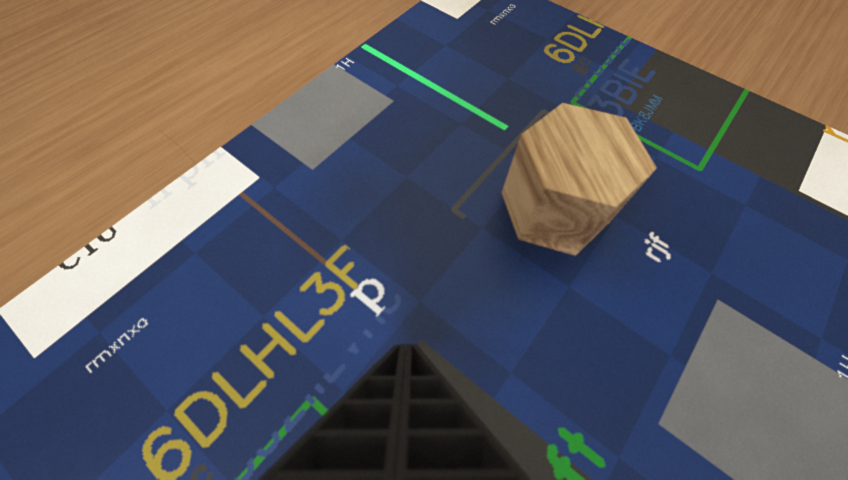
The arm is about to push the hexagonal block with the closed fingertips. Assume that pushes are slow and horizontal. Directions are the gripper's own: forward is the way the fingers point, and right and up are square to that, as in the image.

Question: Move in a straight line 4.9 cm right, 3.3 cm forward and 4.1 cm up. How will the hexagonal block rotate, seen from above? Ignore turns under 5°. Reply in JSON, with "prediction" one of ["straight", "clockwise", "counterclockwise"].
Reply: {"prediction": "straight"}

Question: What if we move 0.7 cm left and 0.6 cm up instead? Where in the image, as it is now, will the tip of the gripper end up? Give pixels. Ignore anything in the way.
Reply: [381, 350]

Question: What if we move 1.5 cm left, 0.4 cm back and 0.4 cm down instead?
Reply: [351, 391]
